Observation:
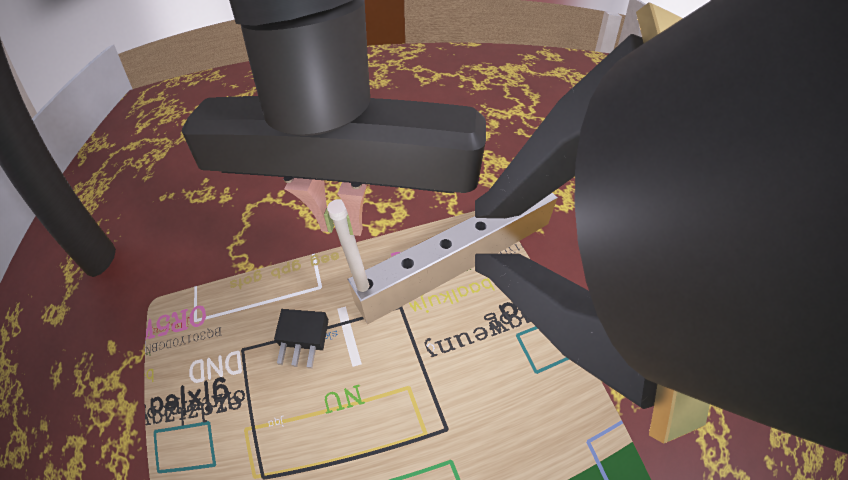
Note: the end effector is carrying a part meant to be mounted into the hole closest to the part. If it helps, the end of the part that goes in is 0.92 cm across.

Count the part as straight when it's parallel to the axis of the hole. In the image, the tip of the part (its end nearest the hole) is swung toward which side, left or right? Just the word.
right

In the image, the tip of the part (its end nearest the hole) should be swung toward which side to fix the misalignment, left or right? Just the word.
left

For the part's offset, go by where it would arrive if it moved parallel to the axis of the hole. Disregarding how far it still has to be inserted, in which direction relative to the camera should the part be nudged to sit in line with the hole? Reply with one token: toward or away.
away

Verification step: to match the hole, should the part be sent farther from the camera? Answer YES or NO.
YES

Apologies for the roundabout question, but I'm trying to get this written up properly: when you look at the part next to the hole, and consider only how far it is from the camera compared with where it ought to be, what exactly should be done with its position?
Move it farther from the camera

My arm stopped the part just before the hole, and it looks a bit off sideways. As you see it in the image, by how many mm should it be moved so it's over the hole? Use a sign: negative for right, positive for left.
-2.9 mm
